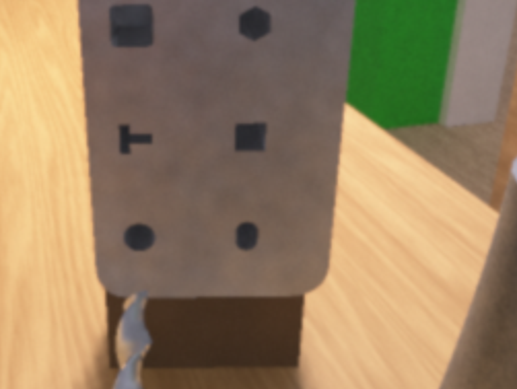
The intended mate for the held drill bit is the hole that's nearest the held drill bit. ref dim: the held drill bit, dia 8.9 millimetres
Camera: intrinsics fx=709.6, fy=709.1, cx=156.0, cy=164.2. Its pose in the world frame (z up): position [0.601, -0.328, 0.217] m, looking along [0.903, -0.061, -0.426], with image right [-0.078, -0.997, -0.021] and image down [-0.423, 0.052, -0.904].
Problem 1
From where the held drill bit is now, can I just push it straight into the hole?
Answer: Yes. It's lined up and straight, so slide it straight in.
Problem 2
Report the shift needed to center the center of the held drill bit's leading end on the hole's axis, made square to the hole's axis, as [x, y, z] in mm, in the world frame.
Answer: [0.0, 0.3, 0.0]
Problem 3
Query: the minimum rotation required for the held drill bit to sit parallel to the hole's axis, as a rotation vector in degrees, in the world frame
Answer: [0, 0, 0]
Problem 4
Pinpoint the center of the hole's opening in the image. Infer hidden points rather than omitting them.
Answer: (139, 237)
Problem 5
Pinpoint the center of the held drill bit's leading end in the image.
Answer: (136, 300)
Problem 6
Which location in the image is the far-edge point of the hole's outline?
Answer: (138, 251)
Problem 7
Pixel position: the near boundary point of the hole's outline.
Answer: (140, 223)
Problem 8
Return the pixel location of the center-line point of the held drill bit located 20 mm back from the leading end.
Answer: (133, 348)
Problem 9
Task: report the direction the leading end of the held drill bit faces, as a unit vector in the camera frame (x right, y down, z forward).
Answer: [0.01, -0.43, 0.90]
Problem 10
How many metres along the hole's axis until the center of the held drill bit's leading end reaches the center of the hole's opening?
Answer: 0.033 m
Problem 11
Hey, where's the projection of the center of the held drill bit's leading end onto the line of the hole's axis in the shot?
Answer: (135, 300)
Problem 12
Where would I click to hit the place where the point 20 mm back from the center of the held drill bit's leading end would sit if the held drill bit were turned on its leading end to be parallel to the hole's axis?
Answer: (133, 348)
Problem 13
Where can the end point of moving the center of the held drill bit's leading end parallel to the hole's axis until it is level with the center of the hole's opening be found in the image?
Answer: (140, 237)
